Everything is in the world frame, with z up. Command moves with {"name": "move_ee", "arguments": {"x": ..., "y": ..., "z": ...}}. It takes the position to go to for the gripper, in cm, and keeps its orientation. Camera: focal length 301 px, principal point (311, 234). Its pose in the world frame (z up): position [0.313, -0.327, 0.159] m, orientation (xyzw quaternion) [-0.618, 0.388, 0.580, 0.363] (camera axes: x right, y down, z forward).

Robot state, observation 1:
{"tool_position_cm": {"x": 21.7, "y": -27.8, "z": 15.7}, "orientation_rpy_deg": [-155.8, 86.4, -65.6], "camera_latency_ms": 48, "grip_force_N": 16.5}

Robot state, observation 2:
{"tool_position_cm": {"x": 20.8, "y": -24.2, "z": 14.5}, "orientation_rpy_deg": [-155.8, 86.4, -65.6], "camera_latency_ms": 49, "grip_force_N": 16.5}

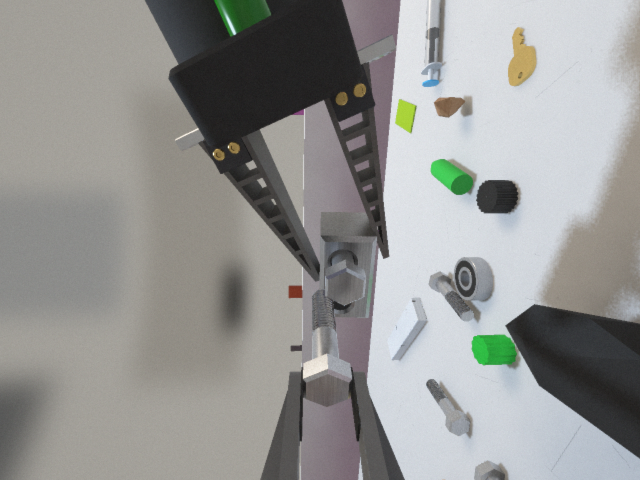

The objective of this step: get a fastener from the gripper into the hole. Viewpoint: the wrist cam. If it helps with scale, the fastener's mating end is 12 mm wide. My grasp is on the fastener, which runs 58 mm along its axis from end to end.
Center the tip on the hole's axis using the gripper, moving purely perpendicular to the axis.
{"name": "move_ee", "arguments": {"x": 20.3, "y": -24.3, "z": 13.4}}
